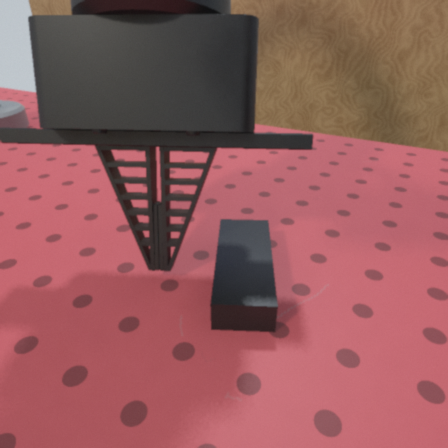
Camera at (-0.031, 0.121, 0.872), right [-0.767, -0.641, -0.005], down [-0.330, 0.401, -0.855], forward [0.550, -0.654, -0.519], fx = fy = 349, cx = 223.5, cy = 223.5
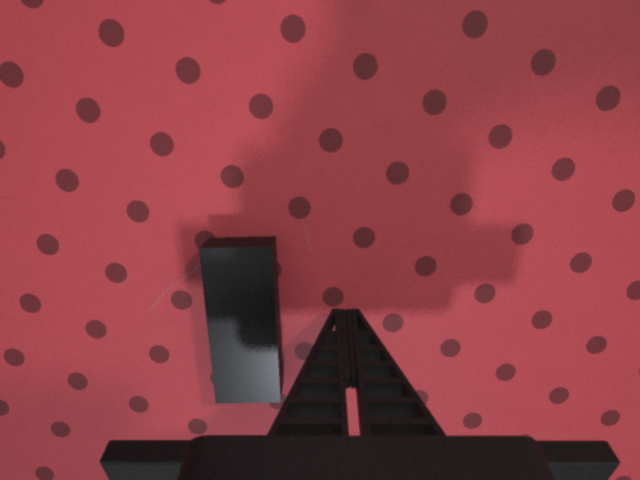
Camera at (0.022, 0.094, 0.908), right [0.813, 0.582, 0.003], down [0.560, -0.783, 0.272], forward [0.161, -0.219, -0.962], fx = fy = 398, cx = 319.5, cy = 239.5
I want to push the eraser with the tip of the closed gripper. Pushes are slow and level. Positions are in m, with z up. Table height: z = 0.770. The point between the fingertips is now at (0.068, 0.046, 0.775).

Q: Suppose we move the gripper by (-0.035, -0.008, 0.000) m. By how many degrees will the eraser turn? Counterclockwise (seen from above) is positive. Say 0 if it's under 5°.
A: 28
